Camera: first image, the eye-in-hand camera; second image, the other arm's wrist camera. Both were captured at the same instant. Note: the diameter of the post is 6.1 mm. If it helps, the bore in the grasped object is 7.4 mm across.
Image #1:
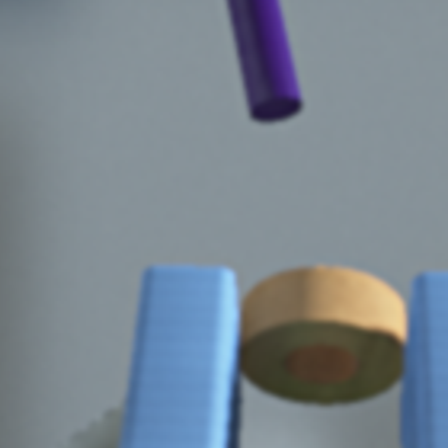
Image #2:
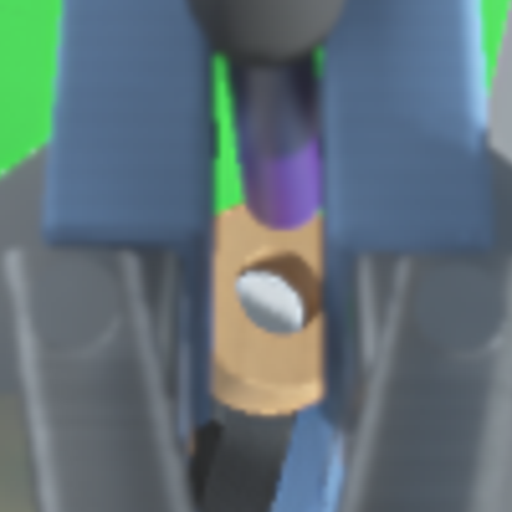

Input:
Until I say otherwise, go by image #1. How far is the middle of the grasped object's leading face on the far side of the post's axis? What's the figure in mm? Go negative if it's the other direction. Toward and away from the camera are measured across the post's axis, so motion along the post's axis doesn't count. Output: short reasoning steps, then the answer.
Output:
Image #1: leading end at [322, 310], post at [276, 110]
Image #2: leading end at [279, 290], post at [282, 189]
Let g be the gap along the axis, d the offset away from image #1's camera, and s the offset to the right in image #1
s ≈ 0.3 mm
In image #1 it looks 20.5 mm out along the axis: 0.9 g + 0.44 d = 20.5
In image #2 it looks 8.1 mm out along the axis: 0.23 g - 0.87 d + 0.44 s = 8.1
Solving: g = 24.1 mm, d = -2.8 mm
=> -2.8
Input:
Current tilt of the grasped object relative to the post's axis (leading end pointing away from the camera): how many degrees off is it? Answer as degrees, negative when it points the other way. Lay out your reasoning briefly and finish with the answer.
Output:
If it were straight, the grasped object would be seen about 73° from end-on
It's seen about 58° from end-on
Its rear end leans 73 - 58 = 15° closer to the camera, so its leading end points farther from the camera
=> 15
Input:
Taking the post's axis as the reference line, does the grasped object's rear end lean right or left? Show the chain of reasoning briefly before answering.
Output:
Leading end at [322, 310]
10 mm back along its center line: [320, 402]
If it were straight, that would be at [343, 410]
The difference has a component of 20.5 px left
At about 10.48 px/mm, that's 20.5 / 10.48 = 2.0 mm
Its rear end leans asin(2.0 / 10) = 12° that way, so its leading end points right
=> left
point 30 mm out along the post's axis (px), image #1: [333, 375]
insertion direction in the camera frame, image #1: [-0.18, -0.84, 0.51]
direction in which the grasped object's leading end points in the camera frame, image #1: [0.05, -0.71, 0.70]
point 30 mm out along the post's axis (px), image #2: [289, 273]
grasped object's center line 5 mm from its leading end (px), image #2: [264, 312]
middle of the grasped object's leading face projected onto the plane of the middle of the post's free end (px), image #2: [272, 224]
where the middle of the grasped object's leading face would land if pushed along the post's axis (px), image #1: [276, 99]
